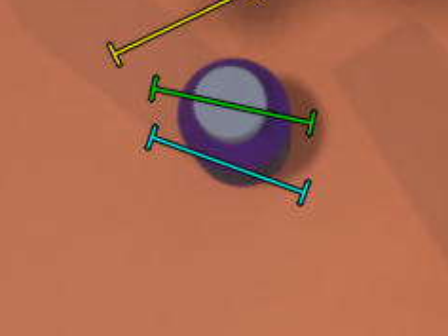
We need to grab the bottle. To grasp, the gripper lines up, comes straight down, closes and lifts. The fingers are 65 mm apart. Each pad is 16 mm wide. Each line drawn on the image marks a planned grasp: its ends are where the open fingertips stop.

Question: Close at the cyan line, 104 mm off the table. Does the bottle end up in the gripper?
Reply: No.
